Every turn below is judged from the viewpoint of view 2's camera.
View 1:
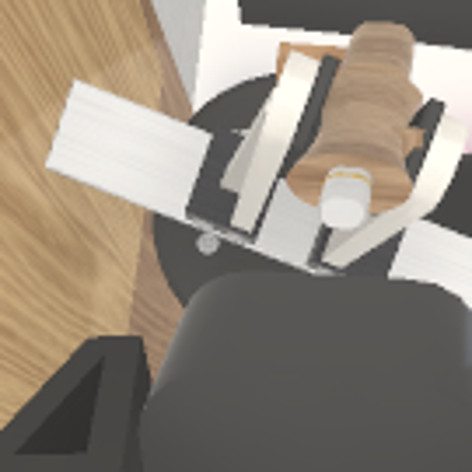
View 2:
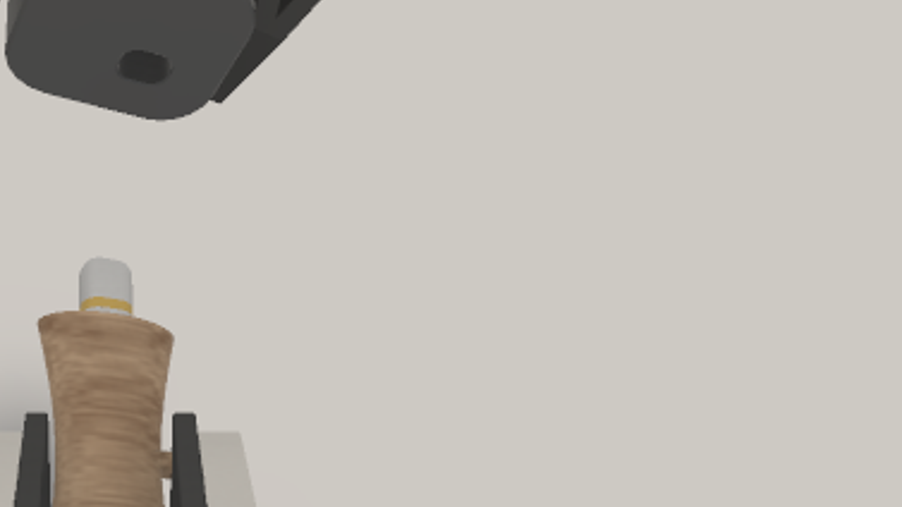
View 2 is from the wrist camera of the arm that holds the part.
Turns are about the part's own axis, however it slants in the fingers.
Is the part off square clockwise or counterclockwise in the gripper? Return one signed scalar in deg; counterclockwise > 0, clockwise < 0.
-18
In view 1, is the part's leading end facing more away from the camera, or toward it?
toward
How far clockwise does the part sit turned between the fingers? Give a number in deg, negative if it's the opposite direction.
18
